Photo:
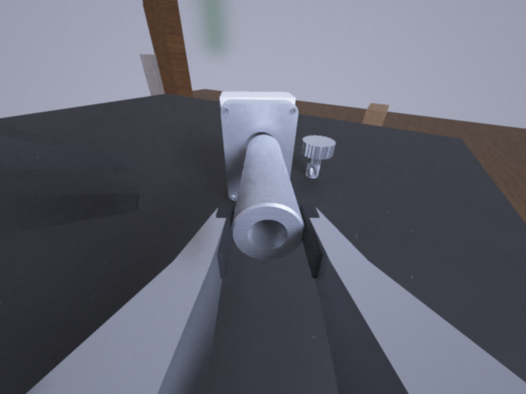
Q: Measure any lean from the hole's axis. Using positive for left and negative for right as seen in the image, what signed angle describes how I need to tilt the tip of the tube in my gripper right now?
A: 4°
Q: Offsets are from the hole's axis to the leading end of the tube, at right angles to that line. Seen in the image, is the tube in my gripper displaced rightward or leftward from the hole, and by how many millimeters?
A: Rightward, 2 mm
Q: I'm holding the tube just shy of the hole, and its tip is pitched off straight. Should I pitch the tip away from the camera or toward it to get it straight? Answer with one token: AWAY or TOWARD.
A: TOWARD
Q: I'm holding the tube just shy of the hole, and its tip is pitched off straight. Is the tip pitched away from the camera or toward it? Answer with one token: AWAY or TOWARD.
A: AWAY
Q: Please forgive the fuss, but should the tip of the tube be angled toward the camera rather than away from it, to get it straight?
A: Yes
